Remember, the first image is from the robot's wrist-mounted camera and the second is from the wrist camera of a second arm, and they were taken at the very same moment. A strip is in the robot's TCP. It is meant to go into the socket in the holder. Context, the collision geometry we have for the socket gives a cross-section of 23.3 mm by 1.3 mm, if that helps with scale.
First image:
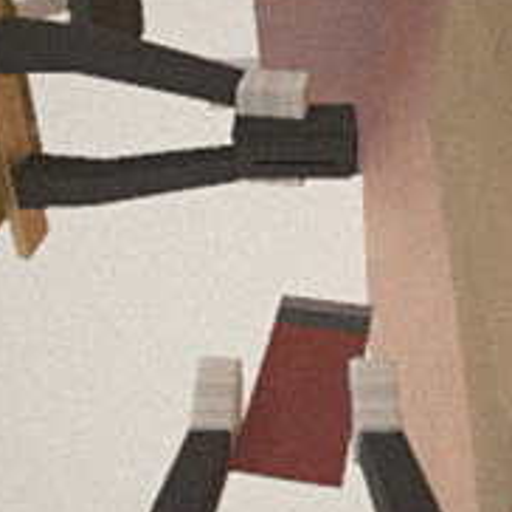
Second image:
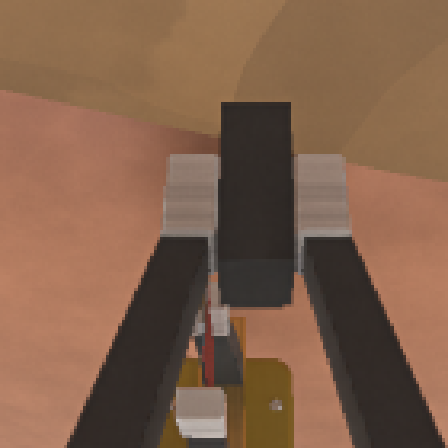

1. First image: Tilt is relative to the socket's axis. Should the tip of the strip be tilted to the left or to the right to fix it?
The tip should be tilted to the left.
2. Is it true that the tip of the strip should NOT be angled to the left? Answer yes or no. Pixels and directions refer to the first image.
no
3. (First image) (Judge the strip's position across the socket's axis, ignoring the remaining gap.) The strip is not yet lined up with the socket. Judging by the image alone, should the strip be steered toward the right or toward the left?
Toward the left
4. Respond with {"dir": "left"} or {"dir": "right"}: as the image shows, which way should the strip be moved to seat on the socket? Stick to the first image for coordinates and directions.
{"dir": "left"}
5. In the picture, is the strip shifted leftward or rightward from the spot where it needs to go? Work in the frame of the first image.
It's shifted rightward.
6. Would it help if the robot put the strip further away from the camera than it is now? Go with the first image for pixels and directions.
No
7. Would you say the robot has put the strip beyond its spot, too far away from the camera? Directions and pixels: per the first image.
Yes
